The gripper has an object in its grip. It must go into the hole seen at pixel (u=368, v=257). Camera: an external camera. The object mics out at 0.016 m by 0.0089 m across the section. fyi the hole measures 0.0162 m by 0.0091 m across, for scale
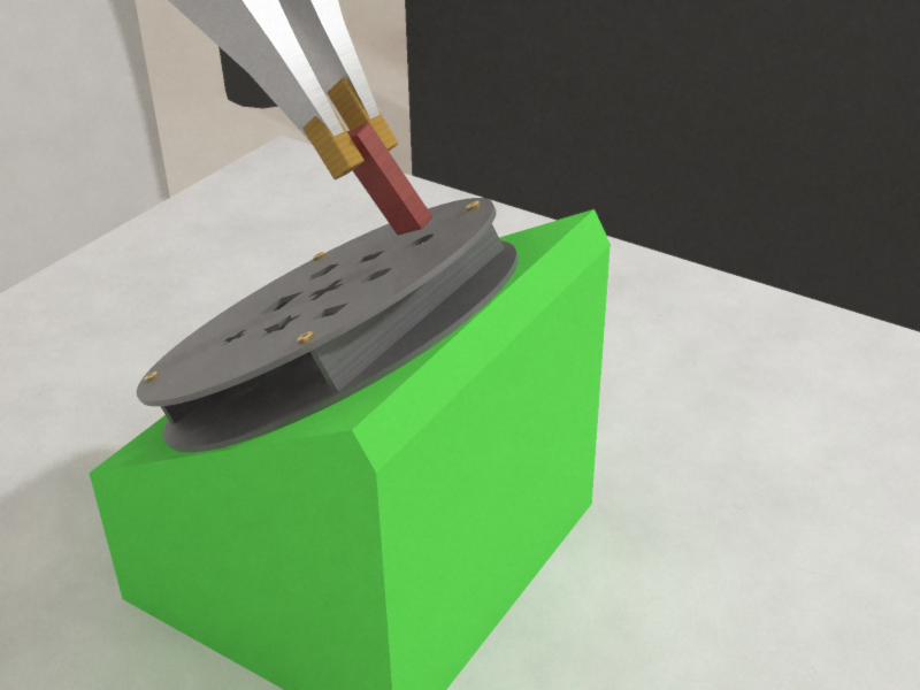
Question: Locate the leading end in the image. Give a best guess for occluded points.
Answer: [415, 226]

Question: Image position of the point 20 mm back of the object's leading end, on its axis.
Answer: [389, 188]

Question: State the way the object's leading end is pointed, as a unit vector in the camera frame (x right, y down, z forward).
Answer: [0.53, 0.75, 0.39]

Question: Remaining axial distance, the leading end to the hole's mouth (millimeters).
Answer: 8 mm

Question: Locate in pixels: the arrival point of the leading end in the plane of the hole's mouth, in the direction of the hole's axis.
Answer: [424, 243]

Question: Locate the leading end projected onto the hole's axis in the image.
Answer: [360, 241]

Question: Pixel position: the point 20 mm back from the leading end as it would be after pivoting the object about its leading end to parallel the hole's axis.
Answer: [393, 184]

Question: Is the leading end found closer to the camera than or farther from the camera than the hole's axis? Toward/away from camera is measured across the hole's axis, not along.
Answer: closer

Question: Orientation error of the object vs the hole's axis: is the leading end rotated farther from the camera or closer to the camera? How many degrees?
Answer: 7° farther

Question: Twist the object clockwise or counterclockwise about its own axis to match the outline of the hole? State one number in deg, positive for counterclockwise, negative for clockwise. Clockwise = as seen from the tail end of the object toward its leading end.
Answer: 4

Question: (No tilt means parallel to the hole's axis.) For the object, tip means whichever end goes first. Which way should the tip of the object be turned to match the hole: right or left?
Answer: Left

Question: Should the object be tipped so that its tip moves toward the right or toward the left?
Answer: Its tip should move toward the left.
